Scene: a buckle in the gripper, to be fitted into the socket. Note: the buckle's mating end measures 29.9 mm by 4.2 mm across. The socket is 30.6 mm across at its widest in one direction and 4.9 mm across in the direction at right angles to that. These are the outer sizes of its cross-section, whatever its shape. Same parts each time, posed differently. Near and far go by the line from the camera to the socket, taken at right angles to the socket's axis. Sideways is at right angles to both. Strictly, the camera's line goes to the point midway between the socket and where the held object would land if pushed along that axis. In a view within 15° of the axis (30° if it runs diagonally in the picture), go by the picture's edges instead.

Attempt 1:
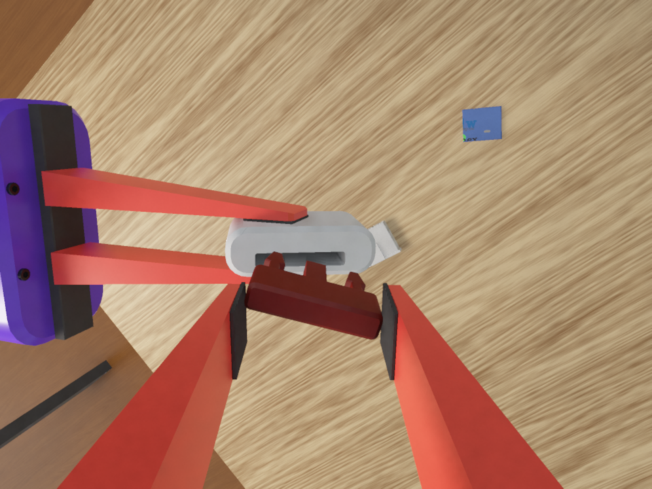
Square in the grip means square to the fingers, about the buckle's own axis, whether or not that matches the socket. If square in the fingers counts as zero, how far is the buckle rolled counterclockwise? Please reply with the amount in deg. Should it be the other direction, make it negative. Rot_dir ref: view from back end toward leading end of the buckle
-14.9
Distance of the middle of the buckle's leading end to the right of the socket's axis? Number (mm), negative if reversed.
2.5
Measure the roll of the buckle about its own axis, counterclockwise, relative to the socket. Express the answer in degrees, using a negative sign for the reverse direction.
-14.9
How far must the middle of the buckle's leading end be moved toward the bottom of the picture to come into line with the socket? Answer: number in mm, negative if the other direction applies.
1.9
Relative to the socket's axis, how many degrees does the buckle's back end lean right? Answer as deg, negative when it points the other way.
-6.6
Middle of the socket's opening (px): [300, 259]
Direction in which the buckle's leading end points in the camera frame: [-0.02, -0.29, 0.96]

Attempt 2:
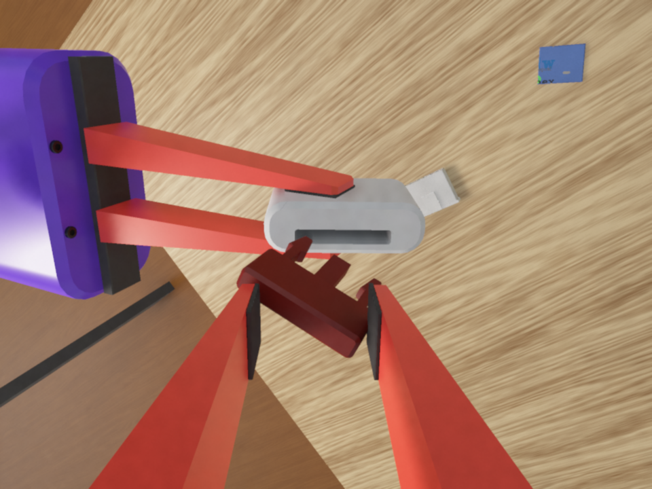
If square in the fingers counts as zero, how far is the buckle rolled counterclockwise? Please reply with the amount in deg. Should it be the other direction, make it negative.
-25.0
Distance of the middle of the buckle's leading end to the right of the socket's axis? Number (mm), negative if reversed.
-1.9
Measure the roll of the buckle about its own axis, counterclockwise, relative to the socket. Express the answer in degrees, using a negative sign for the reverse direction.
-25.0
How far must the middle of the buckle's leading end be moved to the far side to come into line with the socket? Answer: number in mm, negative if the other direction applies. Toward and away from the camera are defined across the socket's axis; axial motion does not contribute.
-3.8
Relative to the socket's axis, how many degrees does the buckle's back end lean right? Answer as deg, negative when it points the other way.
-20.7
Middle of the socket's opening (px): [343, 237]
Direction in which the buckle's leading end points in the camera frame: [0.34, -0.34, 0.88]

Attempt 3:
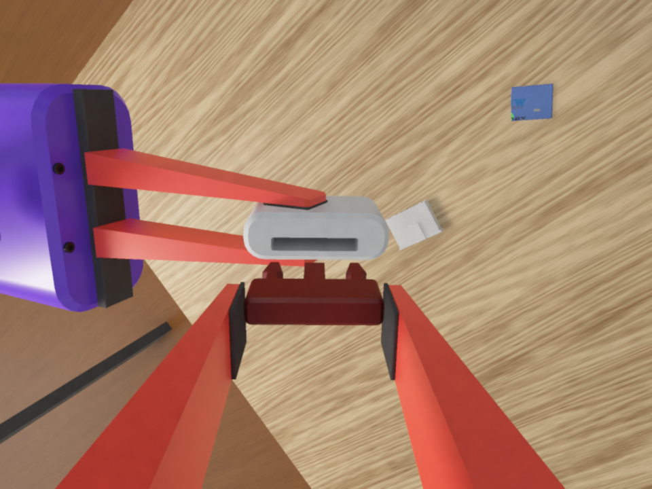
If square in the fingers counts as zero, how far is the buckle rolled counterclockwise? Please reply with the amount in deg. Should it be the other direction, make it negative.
0.0
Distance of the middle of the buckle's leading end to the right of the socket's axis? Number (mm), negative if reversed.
0.0
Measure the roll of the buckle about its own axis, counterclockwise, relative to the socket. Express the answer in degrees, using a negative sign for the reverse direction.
0.0
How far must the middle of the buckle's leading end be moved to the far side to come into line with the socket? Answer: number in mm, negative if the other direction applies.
0.0
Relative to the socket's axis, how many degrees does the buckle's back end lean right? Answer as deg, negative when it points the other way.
0.0
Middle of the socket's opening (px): [314, 244]
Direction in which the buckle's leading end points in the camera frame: [-0.02, -0.29, 0.96]

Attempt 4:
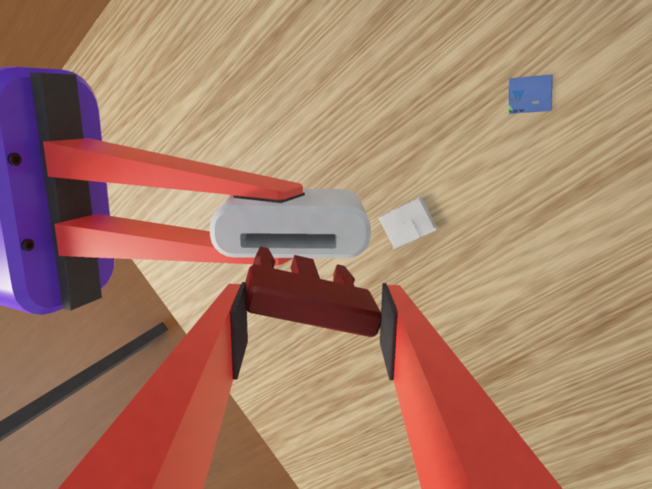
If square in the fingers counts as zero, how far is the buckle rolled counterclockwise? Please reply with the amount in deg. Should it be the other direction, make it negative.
-16.2
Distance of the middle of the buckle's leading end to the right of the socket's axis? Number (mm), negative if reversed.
4.9
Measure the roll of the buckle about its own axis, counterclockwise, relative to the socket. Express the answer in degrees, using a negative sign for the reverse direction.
-15.9
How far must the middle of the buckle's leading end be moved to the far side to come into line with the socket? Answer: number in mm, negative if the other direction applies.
-3.0
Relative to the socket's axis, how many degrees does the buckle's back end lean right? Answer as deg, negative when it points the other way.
8.0
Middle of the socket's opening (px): [288, 241]
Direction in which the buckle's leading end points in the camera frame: [-0.15, -0.35, 0.92]

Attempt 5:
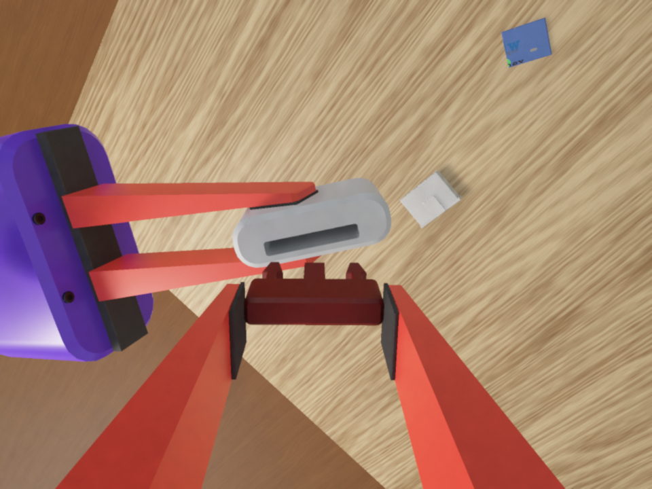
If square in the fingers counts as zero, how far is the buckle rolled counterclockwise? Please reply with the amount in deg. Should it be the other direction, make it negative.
0.0
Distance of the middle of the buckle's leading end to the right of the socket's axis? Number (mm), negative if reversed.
1.1
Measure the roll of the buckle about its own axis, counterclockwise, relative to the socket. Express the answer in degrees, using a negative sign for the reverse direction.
-12.5
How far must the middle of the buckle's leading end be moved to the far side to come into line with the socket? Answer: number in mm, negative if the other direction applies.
-5.9
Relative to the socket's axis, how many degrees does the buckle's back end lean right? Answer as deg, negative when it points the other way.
0.0
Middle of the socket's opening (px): [311, 240]
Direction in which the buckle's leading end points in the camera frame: [-0.02, -0.29, 0.96]

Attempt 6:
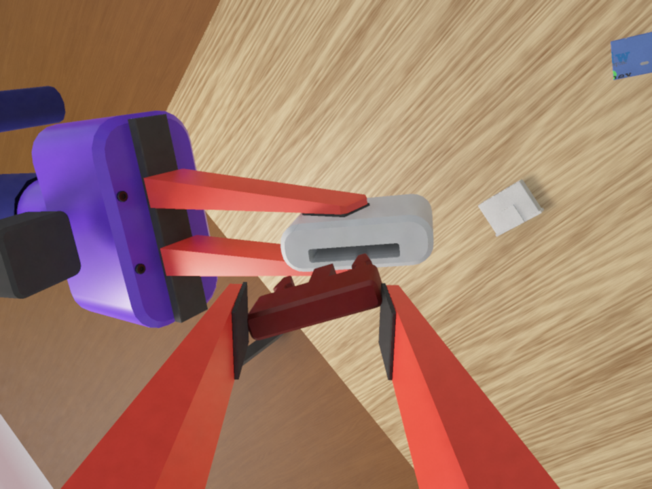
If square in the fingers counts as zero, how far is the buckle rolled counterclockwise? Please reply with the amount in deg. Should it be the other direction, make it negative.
19.3
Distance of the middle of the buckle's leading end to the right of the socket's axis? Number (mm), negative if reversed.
-5.5
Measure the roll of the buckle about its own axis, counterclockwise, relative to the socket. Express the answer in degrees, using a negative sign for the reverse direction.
11.5
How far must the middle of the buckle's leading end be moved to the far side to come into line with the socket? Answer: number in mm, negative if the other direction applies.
-2.7
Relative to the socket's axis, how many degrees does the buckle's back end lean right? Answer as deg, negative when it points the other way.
2.7
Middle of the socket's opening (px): [353, 253]
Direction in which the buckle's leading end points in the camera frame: [0.10, -0.25, 0.96]

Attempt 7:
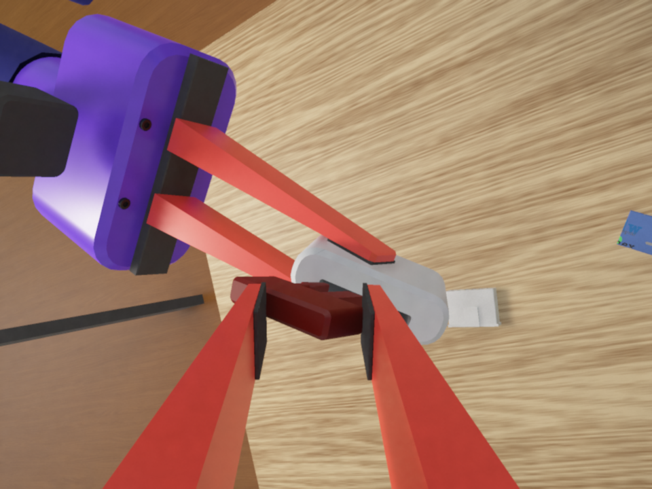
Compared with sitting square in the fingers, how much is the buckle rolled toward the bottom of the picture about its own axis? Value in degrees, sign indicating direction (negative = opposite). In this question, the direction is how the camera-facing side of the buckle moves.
13.2
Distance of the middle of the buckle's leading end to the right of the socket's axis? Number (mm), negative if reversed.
-2.5
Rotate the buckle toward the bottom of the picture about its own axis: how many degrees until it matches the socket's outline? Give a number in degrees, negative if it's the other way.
13.1
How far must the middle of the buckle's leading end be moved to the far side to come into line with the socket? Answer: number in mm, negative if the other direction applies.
3.3
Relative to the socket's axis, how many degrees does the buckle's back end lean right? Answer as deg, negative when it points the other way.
-31.3
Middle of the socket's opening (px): [363, 304]
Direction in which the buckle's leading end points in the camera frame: [0.63, 0.03, 0.78]
